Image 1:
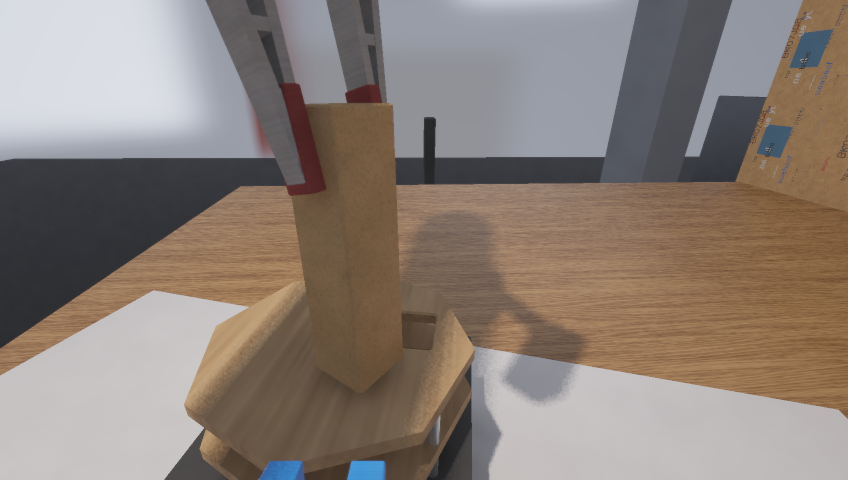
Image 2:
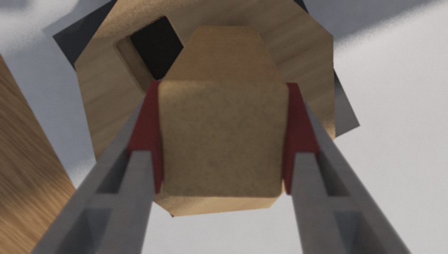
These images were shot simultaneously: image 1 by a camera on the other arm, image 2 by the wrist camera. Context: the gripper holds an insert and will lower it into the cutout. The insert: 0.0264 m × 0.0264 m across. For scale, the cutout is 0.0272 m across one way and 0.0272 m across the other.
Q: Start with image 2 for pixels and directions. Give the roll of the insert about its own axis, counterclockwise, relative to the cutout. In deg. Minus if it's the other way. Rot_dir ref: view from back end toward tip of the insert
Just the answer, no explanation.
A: -29

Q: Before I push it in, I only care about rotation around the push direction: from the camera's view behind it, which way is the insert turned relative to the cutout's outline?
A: Clockwise

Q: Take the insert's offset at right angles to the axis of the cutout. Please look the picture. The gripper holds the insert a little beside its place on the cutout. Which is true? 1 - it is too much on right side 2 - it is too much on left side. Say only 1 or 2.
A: 1
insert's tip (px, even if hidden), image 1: [361, 362]
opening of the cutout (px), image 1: [407, 328]
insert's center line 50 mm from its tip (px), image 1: [350, 254]
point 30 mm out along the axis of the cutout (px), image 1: [407, 275]
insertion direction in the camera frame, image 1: [-0.01, 0.92, 0.40]
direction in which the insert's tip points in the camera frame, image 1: [0.01, 0.93, 0.38]
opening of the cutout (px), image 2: [154, 55]
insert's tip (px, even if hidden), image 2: [226, 55]
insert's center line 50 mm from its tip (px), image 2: [225, 83]
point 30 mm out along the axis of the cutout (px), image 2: [141, 67]
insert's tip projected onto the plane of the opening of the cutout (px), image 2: [226, 55]
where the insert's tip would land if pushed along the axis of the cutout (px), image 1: [361, 367]

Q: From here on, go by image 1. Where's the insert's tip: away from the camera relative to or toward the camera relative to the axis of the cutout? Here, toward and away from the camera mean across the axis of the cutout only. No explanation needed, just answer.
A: toward

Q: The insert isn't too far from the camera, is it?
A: No, it isn't.
